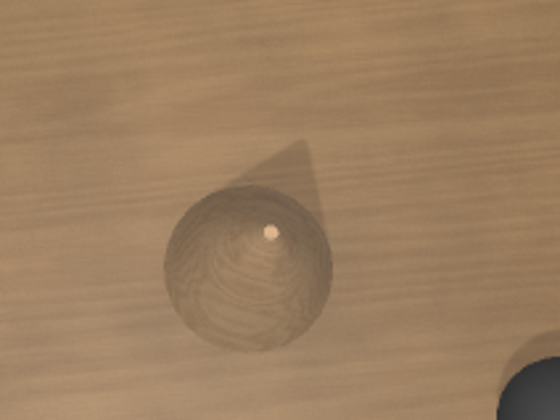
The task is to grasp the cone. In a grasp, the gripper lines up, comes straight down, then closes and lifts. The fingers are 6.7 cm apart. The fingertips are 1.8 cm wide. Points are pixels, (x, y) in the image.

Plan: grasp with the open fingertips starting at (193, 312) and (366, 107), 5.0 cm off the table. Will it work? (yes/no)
yes
